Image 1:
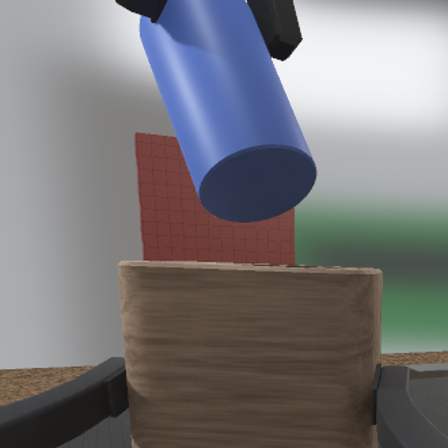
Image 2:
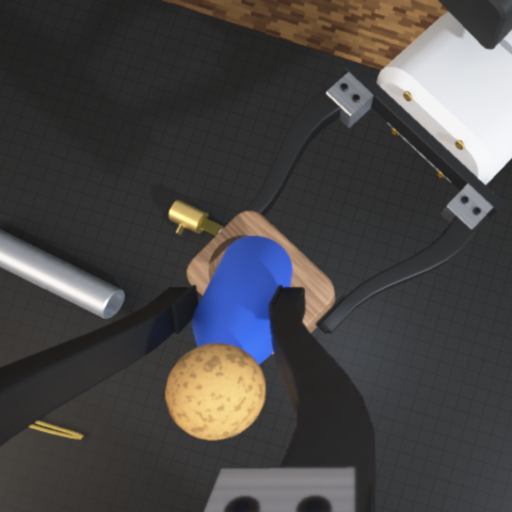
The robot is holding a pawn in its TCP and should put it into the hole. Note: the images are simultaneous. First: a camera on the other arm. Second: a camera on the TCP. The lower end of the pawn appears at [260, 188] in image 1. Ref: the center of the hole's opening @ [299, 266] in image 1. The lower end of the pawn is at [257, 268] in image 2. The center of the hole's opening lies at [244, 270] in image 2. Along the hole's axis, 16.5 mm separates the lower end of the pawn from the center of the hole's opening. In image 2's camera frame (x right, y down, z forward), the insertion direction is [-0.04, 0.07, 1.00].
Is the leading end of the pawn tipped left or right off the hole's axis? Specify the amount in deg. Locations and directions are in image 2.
left, 1°

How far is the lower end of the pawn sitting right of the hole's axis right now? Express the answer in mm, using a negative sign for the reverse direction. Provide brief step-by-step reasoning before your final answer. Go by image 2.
Leading end at [257, 268], hole at [244, 270]
Gap along the axis ≈ 16.5 mm
Pushed straight in, it lands at [265, 274]
Its miss has a component of 20.8 px right
Scale that way ≈ 2.47 px/mm
Offset = 20.8 / 2.47 = 8.4 mm
Final answer: 8.4

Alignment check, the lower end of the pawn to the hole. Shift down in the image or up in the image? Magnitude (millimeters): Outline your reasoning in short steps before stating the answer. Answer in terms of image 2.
Leading end at [257, 268], hole at [244, 270]
Gap along the axis ≈ 16.5 mm
Pushed straight in, it lands at [265, 274]
Its miss has a component of 4.4 px down in the image
Scale that way ≈ 2.43 px/mm
Offset = 4.4 / 2.43 = 1.8 mm
Final answer: up, 1.8 mm

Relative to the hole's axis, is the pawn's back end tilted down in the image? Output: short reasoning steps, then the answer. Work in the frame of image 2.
Leading end at [257, 268]
50 mm back along its center line: [233, 342]
If it were straight, that would be at [223, 236]
The difference has a component of 101.6 px down in the image
At about 3.6 px/mm, that's 101.6 / 3.6 = 28.2 mm
Its back end leans asin(28.2 / 50) = 34° that way, so its leading end points up in the image
Final answer: yes
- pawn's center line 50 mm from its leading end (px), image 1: [190, 8]
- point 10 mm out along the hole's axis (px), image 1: [298, 221]
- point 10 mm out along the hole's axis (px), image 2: [239, 266]
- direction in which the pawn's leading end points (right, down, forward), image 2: [-0.05, -0.51, 0.86]
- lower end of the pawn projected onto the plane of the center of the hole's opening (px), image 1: [262, 265]
